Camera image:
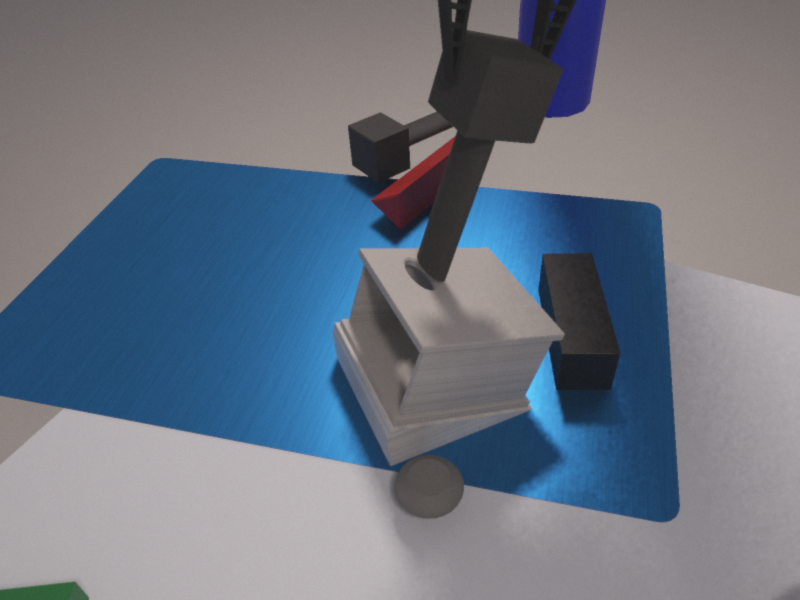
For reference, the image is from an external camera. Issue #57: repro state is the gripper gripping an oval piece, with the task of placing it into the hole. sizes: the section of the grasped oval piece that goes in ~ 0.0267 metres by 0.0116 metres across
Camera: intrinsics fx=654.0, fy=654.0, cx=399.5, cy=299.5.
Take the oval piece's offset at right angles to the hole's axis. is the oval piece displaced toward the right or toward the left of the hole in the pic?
toward the right

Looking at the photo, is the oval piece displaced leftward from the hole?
No

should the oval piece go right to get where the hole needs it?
no

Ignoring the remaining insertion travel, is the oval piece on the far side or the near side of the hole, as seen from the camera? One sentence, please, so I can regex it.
It is on the far side.

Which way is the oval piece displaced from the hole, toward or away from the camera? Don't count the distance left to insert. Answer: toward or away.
away
